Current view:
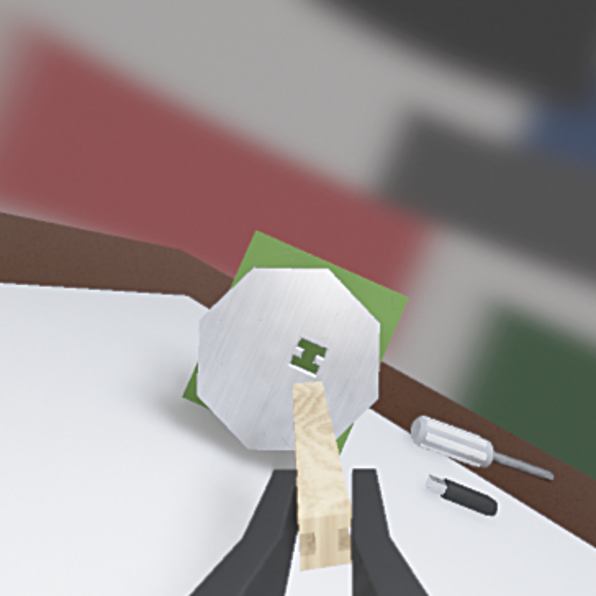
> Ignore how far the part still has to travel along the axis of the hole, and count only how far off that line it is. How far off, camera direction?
11.6 mm too far from the camera.
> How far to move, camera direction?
11.6 mm toward the camera.
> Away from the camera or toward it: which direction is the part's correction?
Toward the camera.
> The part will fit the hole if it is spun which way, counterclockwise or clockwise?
clockwise
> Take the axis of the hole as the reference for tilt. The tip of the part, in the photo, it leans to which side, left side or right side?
left
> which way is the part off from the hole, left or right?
right
